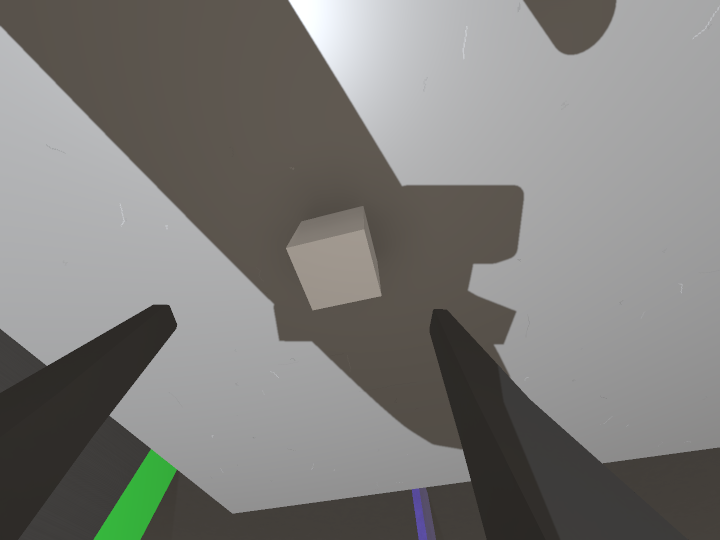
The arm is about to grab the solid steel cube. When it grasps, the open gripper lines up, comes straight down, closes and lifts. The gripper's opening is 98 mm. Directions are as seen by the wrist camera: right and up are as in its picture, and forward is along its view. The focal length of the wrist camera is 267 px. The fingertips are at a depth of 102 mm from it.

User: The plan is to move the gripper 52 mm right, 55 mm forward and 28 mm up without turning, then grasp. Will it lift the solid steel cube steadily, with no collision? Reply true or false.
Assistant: false

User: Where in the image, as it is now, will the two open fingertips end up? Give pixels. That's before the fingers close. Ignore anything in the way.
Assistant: (327, 250) and (494, 253)

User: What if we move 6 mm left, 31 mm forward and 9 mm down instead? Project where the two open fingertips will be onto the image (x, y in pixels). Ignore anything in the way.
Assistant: (204, 322) and (402, 325)

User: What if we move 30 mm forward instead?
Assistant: (216, 304) and (414, 308)
